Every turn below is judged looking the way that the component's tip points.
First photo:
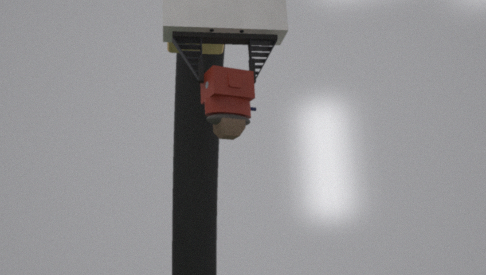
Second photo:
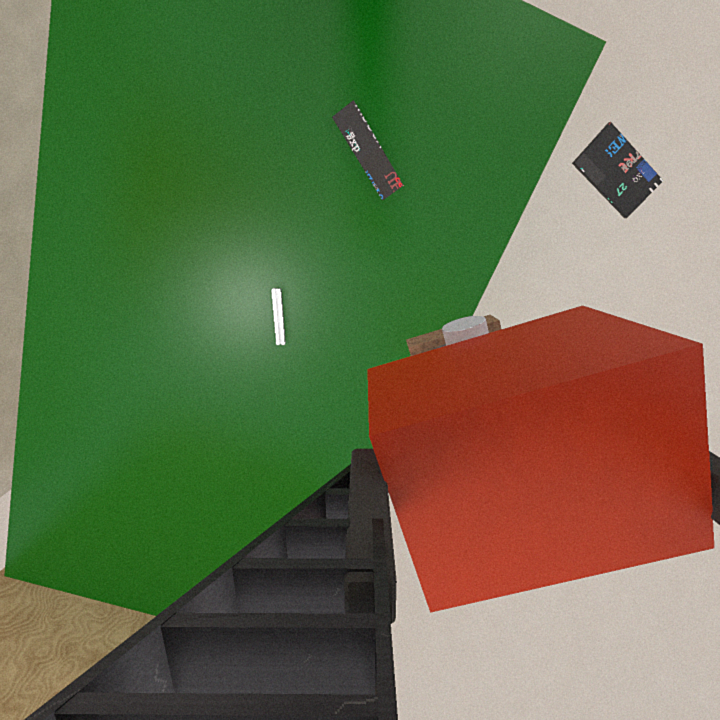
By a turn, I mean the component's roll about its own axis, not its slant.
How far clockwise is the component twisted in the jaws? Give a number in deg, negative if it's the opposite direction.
-17.2
